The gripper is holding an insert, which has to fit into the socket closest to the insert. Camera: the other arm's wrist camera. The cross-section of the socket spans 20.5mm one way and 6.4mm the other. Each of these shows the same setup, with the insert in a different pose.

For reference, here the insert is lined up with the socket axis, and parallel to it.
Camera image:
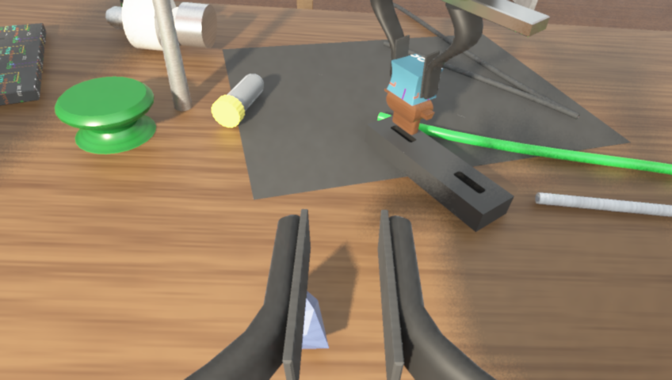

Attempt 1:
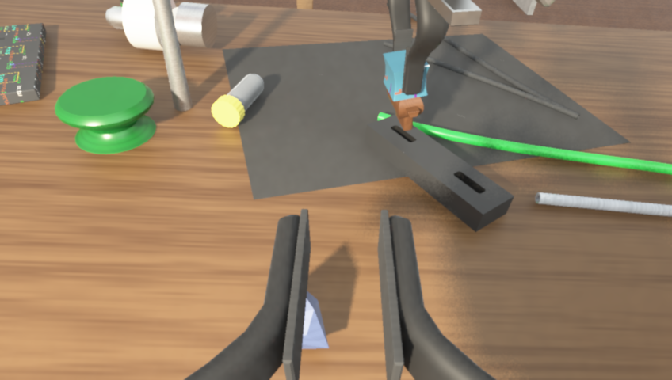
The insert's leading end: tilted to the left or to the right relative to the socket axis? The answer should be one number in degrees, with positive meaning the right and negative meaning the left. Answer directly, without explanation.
8
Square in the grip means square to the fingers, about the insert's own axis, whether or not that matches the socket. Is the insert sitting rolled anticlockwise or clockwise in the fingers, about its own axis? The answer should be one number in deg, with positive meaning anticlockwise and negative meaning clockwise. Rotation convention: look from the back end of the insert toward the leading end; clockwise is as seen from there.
3
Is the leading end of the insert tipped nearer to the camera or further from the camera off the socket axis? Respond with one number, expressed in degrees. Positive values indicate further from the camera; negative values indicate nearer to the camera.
5
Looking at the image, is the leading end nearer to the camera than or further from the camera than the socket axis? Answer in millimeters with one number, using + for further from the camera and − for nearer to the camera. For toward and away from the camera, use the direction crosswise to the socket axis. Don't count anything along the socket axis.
-1
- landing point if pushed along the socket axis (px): (401, 134)

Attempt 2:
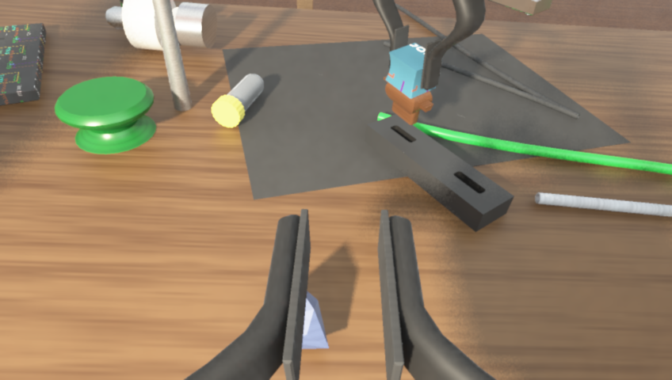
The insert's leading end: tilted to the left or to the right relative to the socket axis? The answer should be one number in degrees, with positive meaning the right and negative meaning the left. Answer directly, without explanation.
0
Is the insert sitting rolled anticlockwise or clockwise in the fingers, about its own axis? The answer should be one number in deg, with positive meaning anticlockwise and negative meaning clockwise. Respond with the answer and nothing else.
0
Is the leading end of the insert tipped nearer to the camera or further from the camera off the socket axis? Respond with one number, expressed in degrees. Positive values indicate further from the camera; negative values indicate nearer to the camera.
6
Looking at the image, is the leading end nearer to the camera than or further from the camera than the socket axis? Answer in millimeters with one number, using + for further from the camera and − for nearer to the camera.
3
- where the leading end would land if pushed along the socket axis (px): (401, 130)

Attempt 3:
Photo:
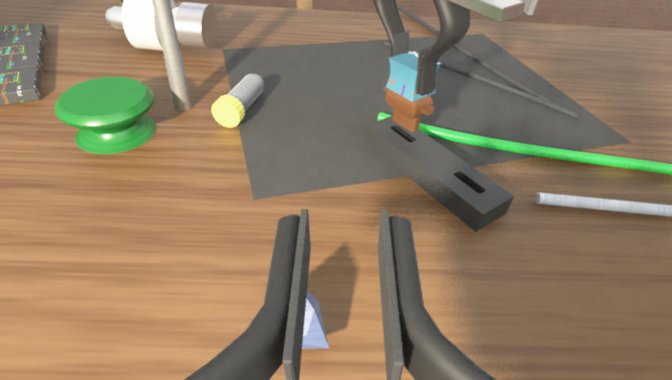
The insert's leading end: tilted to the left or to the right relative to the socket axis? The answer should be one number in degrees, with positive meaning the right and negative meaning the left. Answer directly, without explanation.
2
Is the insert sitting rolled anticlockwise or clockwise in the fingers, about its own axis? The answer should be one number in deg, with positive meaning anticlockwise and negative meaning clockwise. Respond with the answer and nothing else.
11
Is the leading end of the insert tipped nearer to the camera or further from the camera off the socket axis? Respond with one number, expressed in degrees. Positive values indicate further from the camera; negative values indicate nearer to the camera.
-2
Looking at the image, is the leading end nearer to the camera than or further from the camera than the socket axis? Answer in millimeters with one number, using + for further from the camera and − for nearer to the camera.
0
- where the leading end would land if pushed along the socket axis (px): (403, 133)

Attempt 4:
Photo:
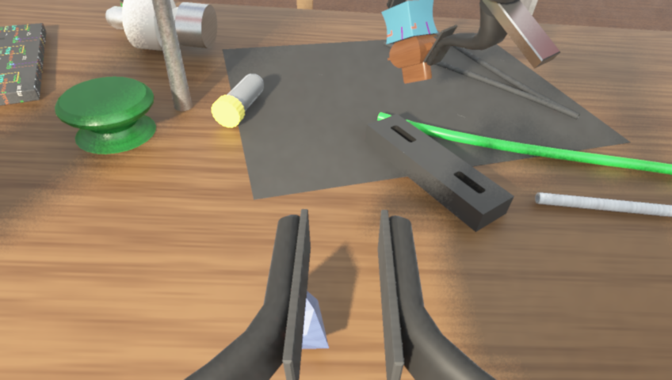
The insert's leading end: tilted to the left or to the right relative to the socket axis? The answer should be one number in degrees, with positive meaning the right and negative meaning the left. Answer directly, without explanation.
20
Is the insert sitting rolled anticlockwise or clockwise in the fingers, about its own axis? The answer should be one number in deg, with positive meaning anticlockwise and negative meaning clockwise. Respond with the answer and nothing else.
-9
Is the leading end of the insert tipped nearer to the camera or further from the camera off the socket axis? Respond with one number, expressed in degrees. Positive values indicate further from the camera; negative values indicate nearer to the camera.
-26
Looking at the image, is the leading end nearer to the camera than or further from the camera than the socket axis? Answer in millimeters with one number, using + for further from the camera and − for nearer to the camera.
1
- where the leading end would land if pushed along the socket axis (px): (406, 133)

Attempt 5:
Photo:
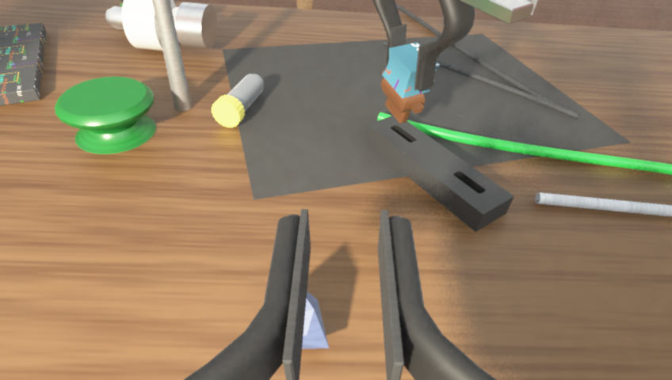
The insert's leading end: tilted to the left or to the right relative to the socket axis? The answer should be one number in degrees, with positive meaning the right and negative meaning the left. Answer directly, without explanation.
-6
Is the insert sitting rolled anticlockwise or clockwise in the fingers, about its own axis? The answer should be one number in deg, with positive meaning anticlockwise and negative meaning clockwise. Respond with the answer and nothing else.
0
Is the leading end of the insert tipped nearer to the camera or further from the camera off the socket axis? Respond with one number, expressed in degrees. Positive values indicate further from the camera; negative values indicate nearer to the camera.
9
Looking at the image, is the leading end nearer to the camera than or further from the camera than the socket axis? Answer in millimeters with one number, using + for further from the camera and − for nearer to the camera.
5
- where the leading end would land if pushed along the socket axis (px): (393, 128)

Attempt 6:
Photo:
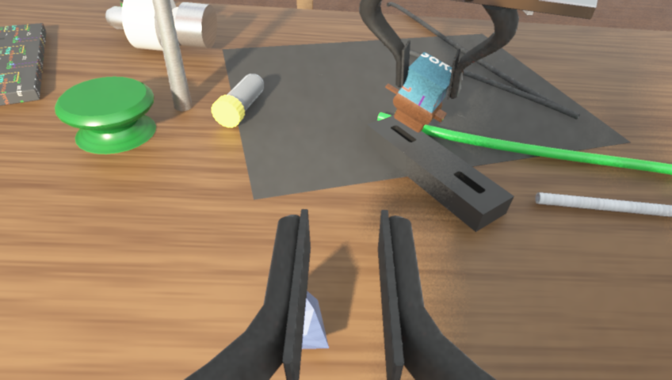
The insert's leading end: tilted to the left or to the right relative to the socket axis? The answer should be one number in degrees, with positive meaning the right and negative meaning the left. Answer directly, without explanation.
-11
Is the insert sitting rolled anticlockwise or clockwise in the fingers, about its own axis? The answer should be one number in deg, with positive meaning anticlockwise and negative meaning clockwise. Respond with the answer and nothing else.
-8
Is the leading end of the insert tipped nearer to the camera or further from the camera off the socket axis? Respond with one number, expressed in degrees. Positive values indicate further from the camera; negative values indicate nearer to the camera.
11
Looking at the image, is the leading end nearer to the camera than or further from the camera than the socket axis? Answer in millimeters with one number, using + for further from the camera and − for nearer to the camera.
-2
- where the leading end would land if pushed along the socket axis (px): (405, 135)

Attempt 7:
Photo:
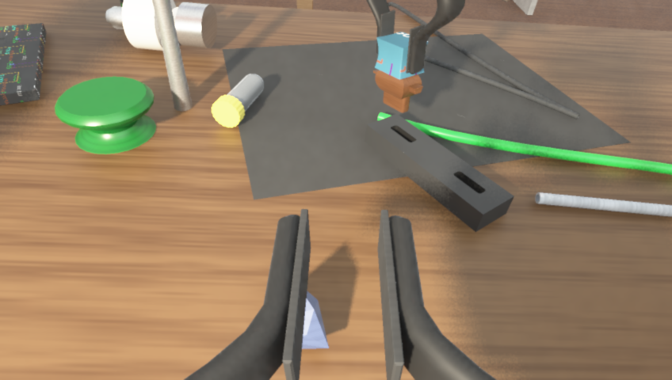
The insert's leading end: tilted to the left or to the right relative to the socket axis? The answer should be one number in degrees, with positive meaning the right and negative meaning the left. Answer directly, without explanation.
4
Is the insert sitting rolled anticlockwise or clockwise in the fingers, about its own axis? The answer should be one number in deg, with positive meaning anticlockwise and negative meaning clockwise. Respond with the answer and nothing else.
0
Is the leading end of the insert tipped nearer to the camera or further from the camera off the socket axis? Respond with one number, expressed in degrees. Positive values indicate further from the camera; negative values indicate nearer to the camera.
-4
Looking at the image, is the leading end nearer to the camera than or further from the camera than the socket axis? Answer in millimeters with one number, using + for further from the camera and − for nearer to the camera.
7
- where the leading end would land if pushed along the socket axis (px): (391, 126)
